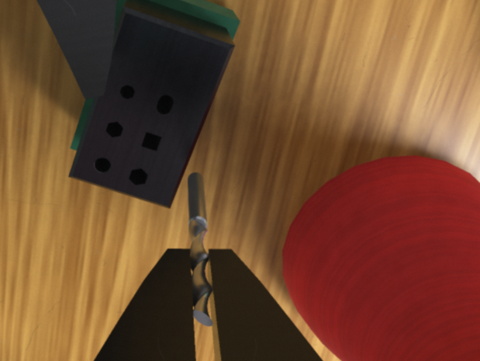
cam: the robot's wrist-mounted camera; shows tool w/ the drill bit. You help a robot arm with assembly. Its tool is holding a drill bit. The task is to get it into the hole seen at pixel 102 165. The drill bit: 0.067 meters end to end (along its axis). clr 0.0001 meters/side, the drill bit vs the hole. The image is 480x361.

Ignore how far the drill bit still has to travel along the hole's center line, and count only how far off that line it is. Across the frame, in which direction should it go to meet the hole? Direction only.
left
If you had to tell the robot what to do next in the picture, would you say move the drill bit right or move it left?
I'd say move it left.
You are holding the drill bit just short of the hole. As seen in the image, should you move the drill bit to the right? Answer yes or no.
No
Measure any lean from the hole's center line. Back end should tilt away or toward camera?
away
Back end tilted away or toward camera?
toward
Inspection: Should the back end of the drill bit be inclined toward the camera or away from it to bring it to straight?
The back end should be inclined 2.9° away from the camera.
